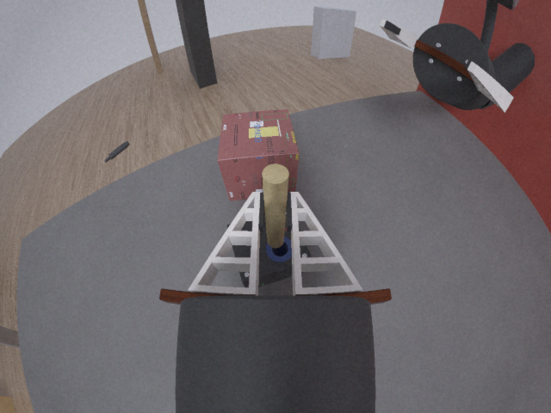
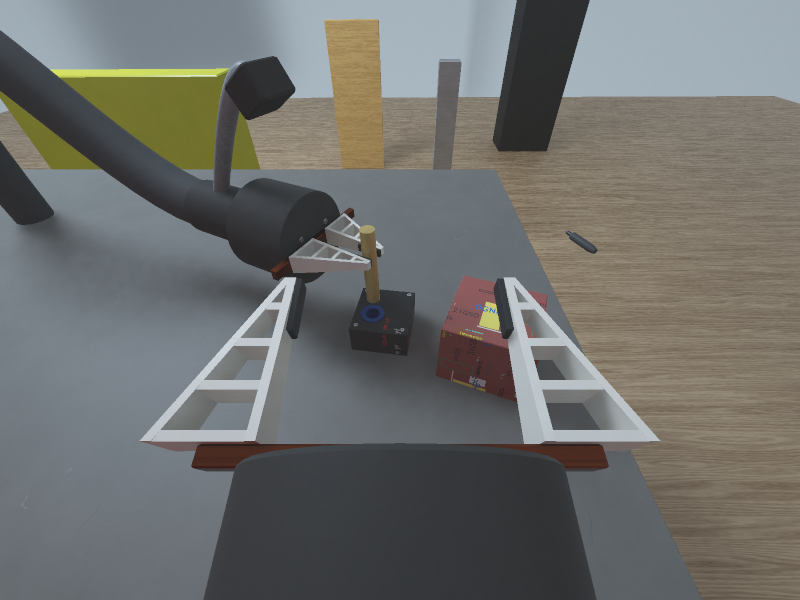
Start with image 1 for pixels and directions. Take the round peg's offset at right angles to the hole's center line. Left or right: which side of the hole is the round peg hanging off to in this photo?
left
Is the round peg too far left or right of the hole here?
left
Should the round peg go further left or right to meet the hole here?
right
